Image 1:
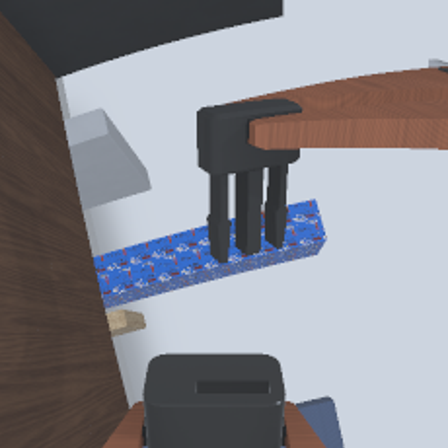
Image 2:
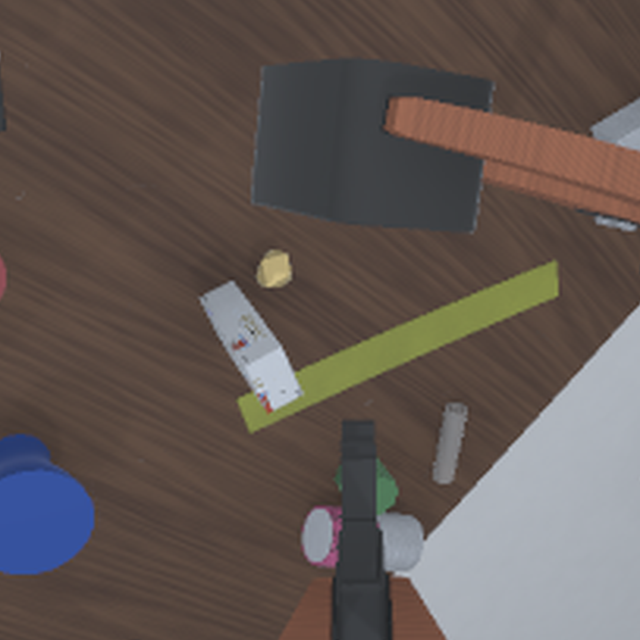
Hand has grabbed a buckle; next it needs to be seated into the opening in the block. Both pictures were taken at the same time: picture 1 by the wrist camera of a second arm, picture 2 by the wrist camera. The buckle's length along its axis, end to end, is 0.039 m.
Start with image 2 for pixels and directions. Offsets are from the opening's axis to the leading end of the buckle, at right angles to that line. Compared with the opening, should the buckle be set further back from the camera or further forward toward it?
Further back

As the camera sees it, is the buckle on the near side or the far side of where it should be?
the near side

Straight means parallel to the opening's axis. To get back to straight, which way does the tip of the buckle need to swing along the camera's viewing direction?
Away from the camera

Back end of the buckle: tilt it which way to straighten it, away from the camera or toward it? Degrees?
Toward the camera, 5°

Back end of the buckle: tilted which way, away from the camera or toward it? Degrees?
Away from the camera, 5°

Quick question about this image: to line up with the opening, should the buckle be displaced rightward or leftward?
It should be displaced rightward.

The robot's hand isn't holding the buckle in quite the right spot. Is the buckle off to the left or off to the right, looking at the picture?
It's off to the left.

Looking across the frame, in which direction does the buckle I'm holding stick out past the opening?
To the left.

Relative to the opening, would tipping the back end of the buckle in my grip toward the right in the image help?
No

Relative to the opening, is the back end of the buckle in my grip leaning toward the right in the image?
Yes
